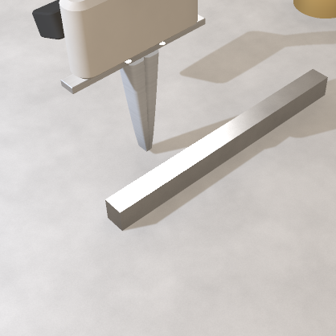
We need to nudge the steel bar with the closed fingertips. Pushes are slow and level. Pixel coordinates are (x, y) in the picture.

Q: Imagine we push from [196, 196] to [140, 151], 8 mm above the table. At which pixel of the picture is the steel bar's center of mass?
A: [227, 141]

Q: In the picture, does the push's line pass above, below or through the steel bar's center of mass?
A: Below it

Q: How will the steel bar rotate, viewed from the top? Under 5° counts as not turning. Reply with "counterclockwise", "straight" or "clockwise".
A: clockwise
